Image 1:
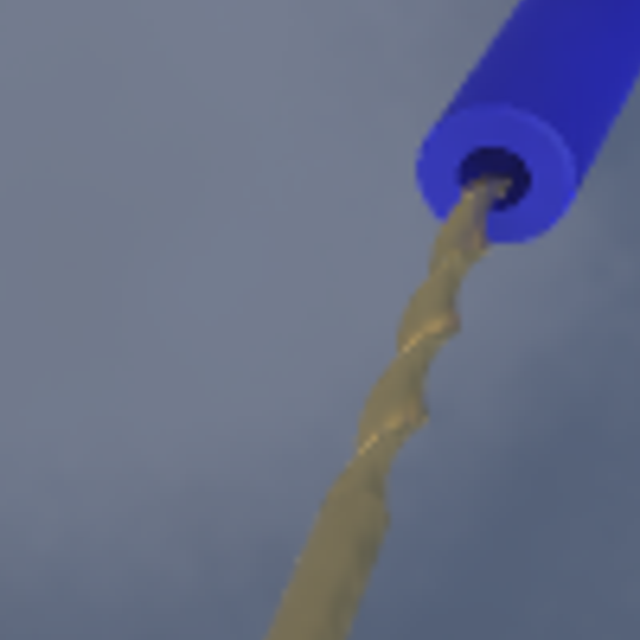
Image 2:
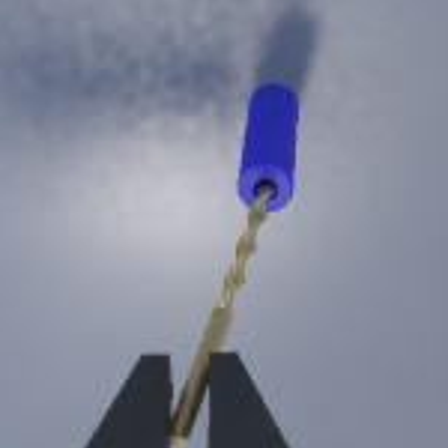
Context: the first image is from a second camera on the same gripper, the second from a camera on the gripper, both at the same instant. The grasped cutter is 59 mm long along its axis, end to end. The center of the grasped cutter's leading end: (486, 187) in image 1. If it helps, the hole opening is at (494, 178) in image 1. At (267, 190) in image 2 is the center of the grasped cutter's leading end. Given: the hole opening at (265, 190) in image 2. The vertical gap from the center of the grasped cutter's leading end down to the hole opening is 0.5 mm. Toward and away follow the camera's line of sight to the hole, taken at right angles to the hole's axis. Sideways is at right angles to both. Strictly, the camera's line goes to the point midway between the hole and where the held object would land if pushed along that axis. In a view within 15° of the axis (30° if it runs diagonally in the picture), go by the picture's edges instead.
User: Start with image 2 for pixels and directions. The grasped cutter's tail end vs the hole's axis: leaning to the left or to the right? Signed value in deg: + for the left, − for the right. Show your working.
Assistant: Leading end at (267, 190)
50 mm back along its center line: (193, 394)
If it were straight, that would be at (248, 380)
The difference has a component of 54.2 px to the left
At about 6.82 px/mm, that's 54.2 / 6.82 = 7.9 mm
Its tail end leans asin(7.9 / 50) = 9° that way, so its leading end points to the right
Final answer: 9
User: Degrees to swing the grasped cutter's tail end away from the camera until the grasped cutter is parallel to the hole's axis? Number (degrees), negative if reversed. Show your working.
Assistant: Leading end at (267, 190)
50 mm back along its center line: (193, 394)
If it were straight, that would be at (248, 380)
The difference has a component of 23.1 px further from the camera
At about 4.85 px/mm, that's 23.1 / 4.85 = 4.8 mm
Its tail end leans asin(4.8 / 50) = 6° that way, so its leading end points nearer to the camera
Final answer: -6
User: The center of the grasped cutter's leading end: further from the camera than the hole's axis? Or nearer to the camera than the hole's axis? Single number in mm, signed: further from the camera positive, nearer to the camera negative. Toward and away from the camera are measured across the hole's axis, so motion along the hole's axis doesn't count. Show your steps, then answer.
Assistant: Image 2: leading end at (267, 190), hole at (265, 190)
Image 1: leading end at (486, 187), hole at (494, 178)
Let g be the gap along the axis, d the offset away from image 2's camera, and s the offset to the right in image 2
s ≈ 0.4 mm
In image 2 it looks 0.0 mm out along the axis: 0.54 g + 0.84 d = 0.0
In image 1 it looks 0.6 mm out along the axis: 0.61 g - 0.69 d + 0.39 s = 0.6
Solving: g = 0.4 mm, d = -0.3 mm
Final answer: -0.3
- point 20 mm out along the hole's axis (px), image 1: (364, 391)
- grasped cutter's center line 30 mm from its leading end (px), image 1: (367, 485)
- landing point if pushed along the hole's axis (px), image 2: (267, 188)
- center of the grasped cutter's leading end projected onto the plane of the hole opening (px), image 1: (488, 183)
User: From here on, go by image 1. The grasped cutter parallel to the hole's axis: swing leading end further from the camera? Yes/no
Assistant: no
